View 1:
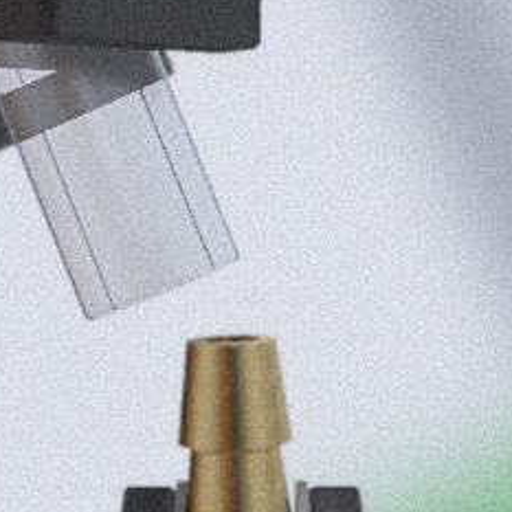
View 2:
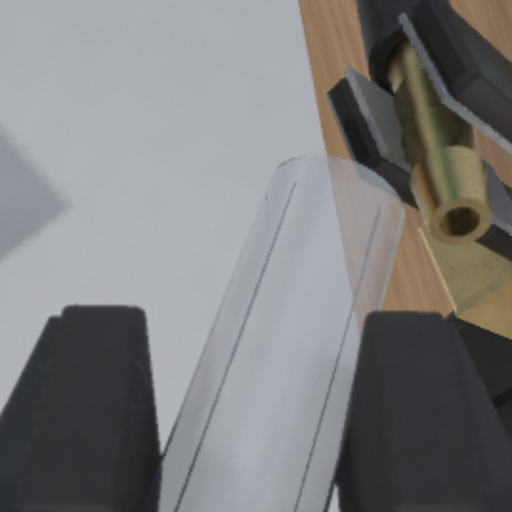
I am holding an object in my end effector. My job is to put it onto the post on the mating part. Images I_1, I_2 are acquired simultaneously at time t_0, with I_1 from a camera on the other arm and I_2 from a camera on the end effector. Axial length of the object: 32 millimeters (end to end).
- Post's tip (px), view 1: (231, 339)
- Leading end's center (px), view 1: (165, 290)
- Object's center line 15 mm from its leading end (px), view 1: (90, 106)
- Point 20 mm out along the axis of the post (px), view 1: (219, 39)
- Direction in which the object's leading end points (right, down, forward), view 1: [0.38, 0.92, -0.09]
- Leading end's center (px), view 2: (335, 202)
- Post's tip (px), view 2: (459, 222)
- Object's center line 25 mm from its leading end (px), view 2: (250, 466)
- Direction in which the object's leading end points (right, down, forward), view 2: [0.27, -0.83, 0.49]
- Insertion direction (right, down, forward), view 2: [-0.04, -0.75, 0.66]
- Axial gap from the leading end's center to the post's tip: 0.0023 m
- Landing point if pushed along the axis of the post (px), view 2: (333, 186)
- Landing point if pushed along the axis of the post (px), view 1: (166, 321)

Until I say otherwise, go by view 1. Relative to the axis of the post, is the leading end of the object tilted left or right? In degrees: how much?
Right, 20°

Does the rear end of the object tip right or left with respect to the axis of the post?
Left

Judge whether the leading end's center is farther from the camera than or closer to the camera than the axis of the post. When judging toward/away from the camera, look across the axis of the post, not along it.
Farther

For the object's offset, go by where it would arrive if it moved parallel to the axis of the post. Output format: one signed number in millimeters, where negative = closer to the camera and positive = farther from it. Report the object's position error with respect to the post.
12.4

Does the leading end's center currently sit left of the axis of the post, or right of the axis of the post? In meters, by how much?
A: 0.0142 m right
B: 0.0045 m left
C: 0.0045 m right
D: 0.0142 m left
B

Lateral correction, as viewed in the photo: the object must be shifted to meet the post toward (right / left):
Right

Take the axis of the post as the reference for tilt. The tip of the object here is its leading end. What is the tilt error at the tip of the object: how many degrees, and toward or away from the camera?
7° toward the camera

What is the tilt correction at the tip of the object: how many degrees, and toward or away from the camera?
7° away from the camera

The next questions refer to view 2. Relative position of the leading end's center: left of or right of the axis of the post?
Left

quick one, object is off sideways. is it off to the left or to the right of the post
to the left
